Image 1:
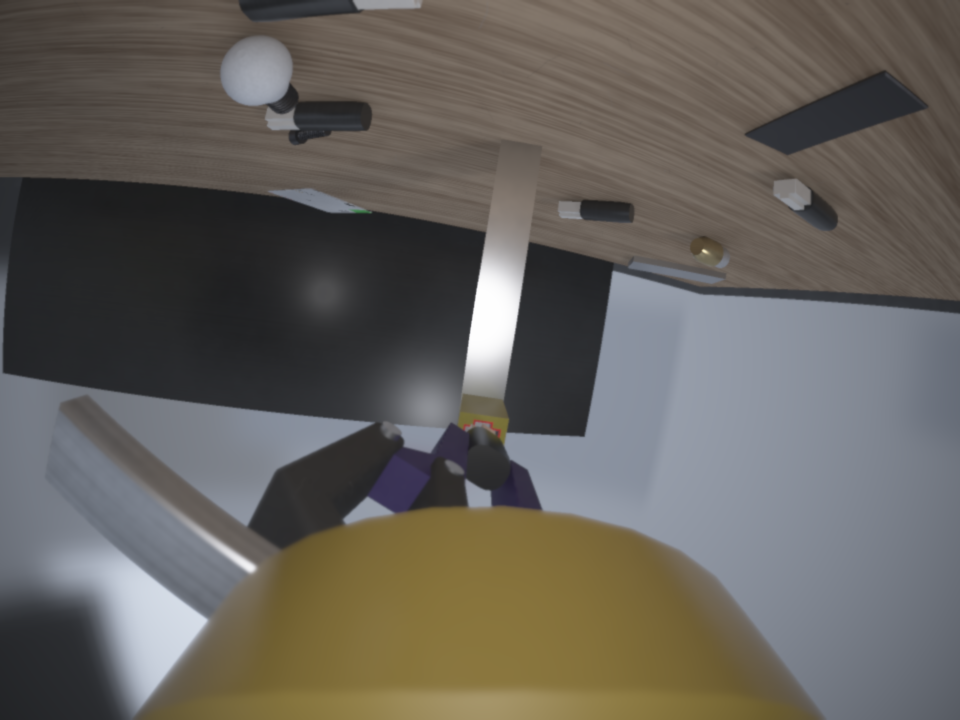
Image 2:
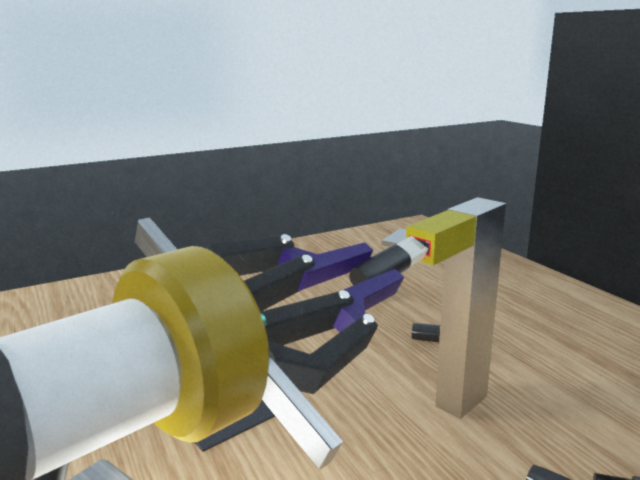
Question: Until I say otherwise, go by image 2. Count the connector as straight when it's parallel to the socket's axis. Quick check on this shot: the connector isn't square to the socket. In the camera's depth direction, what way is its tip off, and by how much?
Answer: Toward the camera, 3°

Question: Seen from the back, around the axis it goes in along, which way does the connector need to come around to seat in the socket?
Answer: Counterclockwise

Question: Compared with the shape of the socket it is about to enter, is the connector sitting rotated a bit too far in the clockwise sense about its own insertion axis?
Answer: Yes

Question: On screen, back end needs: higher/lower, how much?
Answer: Higher, 4°
